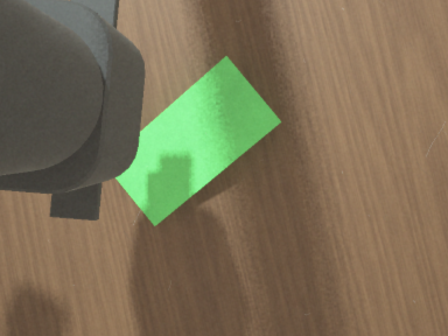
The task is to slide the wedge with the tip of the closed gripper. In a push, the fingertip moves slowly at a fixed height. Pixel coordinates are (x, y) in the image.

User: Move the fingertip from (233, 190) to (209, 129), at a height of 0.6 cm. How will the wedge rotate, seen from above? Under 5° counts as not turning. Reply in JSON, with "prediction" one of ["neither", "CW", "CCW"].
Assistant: {"prediction": "neither"}
